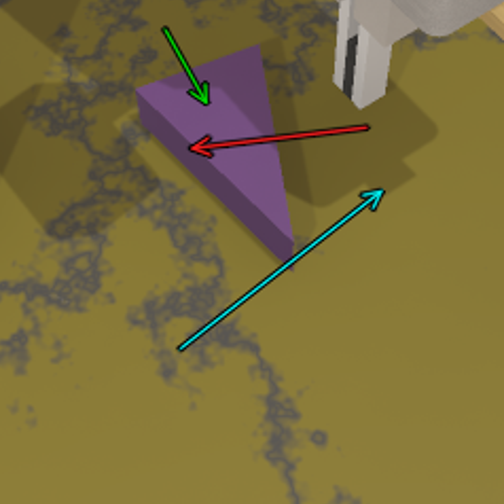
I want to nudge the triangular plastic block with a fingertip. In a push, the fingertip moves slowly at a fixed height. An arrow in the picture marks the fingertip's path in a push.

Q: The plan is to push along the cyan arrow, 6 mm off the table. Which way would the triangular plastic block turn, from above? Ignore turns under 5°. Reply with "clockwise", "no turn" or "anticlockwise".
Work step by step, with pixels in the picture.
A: The push goes from (180, 348) to (381, 191).
In the picture, it goes mostly right.
The center of mass is at (228, 138). Projected to the push's height, it's at (229, 144).
The push's line passes below the center of mass.
Pushing right, below the center of mass, turns it counterclockwise.
Answer: anticlockwise
